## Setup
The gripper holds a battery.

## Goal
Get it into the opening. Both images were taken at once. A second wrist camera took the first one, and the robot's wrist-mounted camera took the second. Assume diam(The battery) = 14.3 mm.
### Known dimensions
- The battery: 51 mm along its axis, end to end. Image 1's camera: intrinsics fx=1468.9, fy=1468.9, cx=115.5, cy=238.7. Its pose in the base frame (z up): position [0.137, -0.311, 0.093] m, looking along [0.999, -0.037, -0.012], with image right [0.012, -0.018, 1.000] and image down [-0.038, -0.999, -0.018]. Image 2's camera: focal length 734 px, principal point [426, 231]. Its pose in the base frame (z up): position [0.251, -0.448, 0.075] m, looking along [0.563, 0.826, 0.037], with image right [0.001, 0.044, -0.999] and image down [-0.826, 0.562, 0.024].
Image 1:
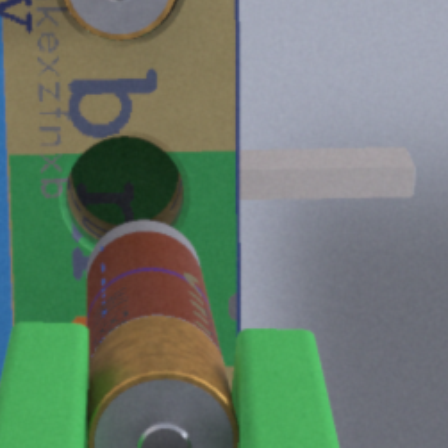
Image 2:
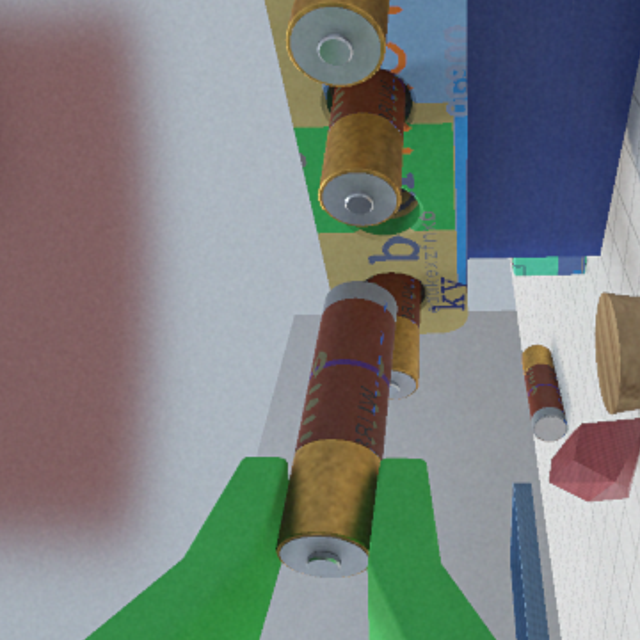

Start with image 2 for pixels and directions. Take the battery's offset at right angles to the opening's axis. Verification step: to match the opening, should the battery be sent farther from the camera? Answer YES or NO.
YES

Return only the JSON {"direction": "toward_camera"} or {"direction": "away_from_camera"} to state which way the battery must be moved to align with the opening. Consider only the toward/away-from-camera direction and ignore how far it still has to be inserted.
{"direction": "away_from_camera"}

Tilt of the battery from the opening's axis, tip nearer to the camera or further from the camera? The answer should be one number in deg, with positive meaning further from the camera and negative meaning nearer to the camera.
6

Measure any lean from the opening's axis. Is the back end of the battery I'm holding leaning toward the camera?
Yes.
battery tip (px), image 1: [143, 274]
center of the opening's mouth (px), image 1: [124, 195]
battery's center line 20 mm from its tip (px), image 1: [150, 330]
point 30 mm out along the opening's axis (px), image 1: [123, 233]
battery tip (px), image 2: [361, 305]
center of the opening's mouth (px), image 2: [382, 213]
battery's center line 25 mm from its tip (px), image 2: [345, 412]
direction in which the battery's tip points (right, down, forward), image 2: [0.04, -0.66, 0.75]
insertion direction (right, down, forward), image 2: [0.01, -0.74, 0.68]
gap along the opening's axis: 30 mm
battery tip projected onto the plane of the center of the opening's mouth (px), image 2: [370, 197]
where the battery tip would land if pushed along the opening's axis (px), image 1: [141, 231]
